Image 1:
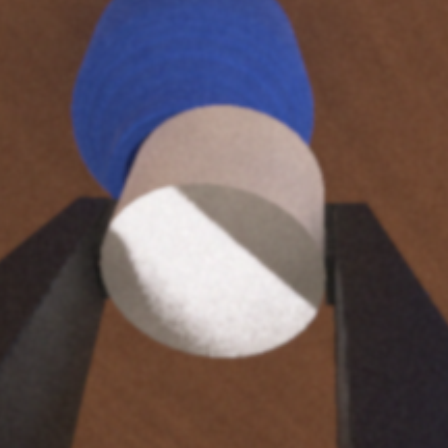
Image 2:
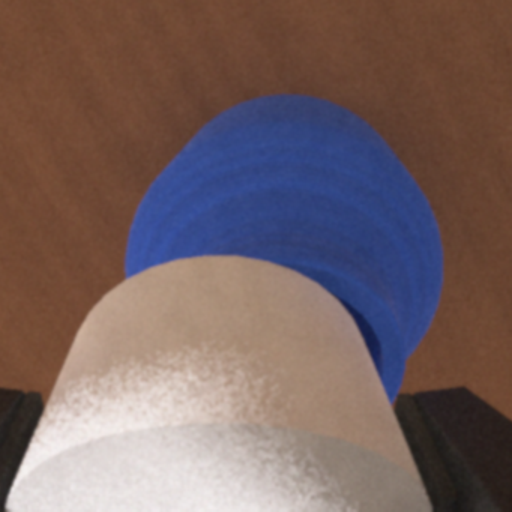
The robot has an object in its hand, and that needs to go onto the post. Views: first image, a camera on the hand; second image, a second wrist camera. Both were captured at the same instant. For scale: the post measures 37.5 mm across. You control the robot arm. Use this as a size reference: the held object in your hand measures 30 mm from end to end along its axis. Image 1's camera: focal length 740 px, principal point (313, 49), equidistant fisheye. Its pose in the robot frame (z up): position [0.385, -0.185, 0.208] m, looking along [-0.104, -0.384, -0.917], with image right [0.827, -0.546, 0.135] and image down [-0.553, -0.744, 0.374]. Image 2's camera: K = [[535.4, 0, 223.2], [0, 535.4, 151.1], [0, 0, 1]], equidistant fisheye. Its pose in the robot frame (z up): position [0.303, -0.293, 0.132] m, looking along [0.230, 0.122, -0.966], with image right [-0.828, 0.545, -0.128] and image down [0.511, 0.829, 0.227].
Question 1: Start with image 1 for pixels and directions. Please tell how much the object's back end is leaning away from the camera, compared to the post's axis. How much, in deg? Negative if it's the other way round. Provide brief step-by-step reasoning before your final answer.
Leading end at (227, 190)
30 mm back along its center line: (211, 278)
If it were straight, that would be at (233, 278)
The difference has a component of 0.1 px away from the camera
At about 4.14 px/mm, that's 0.1 / 4.14 = 0.0 mm
Its back end leans asin(0.0 / 30) = 0° that way
Final answer: 0
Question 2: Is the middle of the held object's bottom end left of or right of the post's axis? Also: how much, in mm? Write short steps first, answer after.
Leading end at (227, 190), post at (191, 182)
Gap along the axis ≈ 4.1 mm
Pushed straight on, it lands at (226, 180)
Its miss has a component of 35.5 px right
Scale that way ≈ 4.49 px/mm
Offset = 35.5 / 4.49 = 7.9 mm
Final answer: right, 7.9 mm
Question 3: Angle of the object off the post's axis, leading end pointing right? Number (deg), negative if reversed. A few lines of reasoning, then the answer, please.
Leading end at (227, 190)
30 mm back along its center line: (211, 278)
If it were straight, that would be at (233, 278)
The difference has a component of 21.7 px left
At about 5.44 px/mm, that's 21.7 / 5.44 = 4.0 mm
Its back end leans asin(4.0 / 30) = 8° that way, so its leading end points right
Final answer: 8
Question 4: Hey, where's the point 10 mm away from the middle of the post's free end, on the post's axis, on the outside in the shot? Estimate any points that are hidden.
(190, 208)
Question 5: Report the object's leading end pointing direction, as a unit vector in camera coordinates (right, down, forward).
[0.00, -0.37, 0.93]
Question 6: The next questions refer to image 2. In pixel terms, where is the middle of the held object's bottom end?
(219, 387)
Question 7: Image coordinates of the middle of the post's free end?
(277, 374)
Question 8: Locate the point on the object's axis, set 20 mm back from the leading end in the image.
(218, 496)
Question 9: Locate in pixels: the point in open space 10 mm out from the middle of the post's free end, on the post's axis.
(274, 419)
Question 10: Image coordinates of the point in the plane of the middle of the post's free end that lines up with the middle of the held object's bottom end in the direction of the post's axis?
(222, 371)
